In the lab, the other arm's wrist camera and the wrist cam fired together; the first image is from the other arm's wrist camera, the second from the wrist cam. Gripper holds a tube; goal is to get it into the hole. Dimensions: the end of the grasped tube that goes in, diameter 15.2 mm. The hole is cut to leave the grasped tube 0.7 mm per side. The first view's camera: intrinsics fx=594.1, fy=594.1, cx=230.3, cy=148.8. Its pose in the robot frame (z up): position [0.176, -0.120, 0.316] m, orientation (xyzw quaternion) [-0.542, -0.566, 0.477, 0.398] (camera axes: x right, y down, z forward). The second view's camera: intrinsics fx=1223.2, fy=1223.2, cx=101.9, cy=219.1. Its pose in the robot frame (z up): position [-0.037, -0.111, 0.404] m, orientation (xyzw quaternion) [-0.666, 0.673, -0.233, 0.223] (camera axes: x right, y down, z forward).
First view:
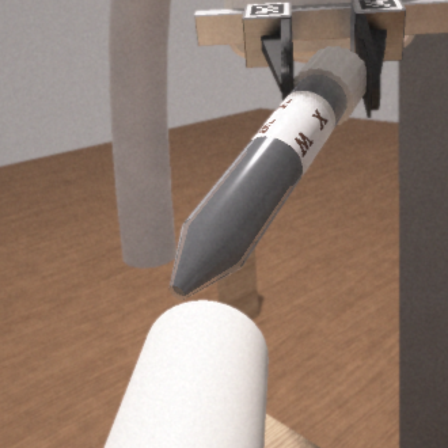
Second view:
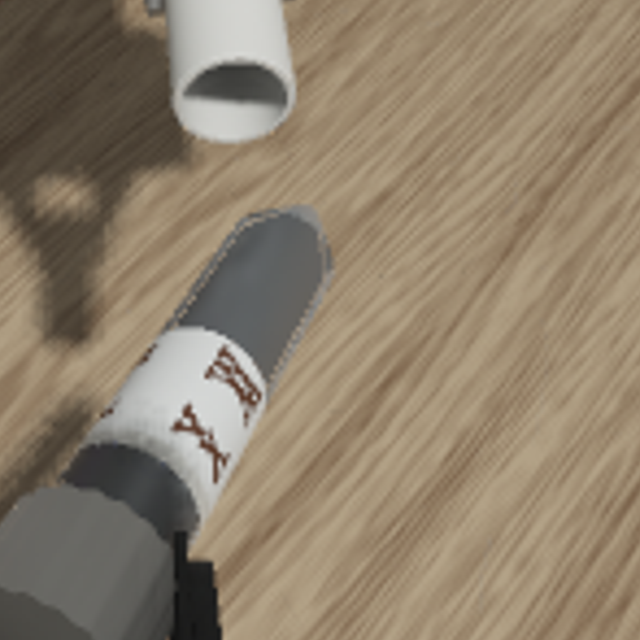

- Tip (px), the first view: (177, 292)
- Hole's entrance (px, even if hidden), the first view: (206, 354)
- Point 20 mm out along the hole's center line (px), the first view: (220, 289)
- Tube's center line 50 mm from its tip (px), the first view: (283, 149)
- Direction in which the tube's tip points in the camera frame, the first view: [-0.47, 0.56, -0.68]
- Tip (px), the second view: (306, 215)
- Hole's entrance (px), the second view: (234, 101)
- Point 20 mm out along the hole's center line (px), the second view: (245, 198)
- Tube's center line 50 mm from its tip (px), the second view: (185, 412)
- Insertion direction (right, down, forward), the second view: [-0.01, -0.76, 0.65]
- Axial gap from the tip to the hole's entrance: 21.9 mm
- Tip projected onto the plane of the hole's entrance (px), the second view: (288, 109)
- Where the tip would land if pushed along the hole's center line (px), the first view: (152, 364)
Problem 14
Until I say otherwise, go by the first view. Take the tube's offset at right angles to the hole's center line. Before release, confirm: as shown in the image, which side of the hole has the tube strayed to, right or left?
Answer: Left
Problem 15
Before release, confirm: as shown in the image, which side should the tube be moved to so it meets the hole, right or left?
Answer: Right
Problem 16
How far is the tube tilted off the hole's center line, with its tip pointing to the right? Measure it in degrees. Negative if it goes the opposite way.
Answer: -17.2
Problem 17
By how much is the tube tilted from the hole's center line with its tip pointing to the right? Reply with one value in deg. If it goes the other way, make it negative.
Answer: -17.2
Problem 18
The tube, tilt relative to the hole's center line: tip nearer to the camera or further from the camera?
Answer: Further
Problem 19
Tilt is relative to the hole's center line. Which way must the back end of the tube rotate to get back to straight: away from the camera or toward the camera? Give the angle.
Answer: Away from the camera, 26.8°
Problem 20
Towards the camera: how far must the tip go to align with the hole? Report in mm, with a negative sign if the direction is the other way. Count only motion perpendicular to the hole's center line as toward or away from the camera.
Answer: +4.5
